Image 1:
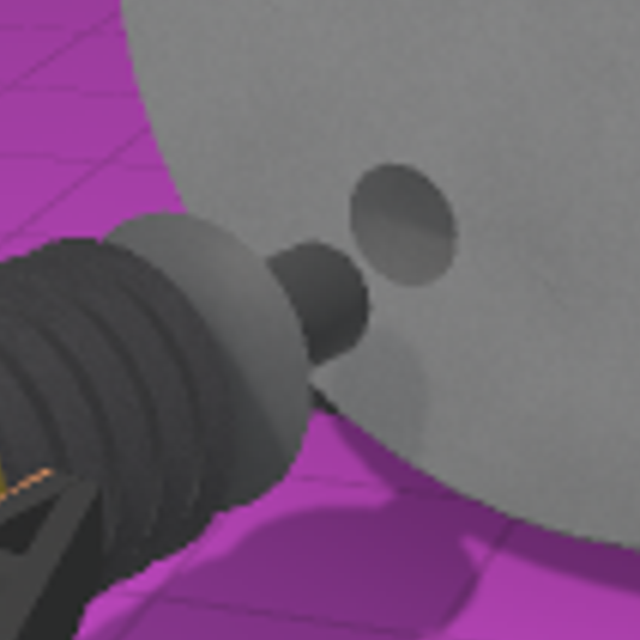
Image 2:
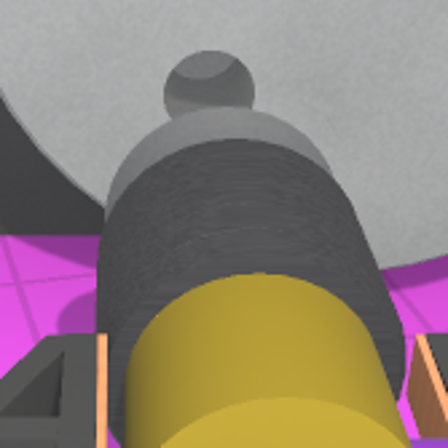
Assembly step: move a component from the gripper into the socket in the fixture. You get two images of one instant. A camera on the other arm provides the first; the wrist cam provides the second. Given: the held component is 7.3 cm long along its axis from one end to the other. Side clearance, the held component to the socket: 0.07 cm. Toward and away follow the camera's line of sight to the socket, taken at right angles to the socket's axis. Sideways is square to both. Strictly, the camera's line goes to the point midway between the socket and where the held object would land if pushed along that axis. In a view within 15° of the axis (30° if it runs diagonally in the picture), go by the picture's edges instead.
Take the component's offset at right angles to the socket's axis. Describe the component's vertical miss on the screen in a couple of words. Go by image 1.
Too far down

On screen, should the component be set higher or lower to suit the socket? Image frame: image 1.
higher

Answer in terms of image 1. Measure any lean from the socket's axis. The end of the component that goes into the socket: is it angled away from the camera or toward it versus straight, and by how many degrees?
Away from the camera, 2°

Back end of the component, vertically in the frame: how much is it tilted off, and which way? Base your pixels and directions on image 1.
4°, up

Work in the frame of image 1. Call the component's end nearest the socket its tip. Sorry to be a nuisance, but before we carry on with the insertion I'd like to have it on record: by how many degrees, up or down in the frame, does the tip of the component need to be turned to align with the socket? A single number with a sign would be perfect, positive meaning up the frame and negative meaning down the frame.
+4°

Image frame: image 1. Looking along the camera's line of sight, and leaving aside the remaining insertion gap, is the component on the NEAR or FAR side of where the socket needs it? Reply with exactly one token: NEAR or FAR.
FAR

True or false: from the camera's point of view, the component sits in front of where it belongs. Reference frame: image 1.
False

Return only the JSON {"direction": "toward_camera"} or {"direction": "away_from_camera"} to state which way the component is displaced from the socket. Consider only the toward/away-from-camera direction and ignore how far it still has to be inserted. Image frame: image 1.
{"direction": "away_from_camera"}
